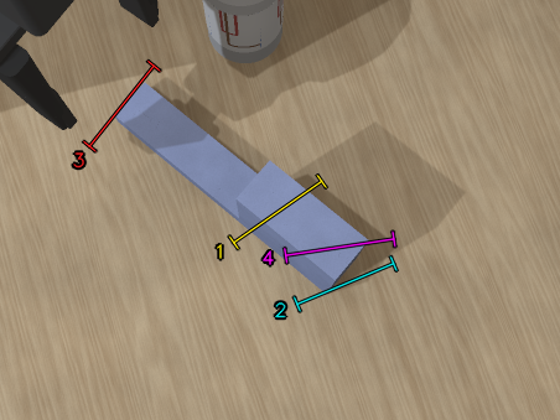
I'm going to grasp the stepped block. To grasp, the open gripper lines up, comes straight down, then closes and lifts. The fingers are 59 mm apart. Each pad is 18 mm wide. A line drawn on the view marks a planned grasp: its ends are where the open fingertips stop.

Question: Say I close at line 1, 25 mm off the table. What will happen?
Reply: It's held firmly, and lifts cleanly.
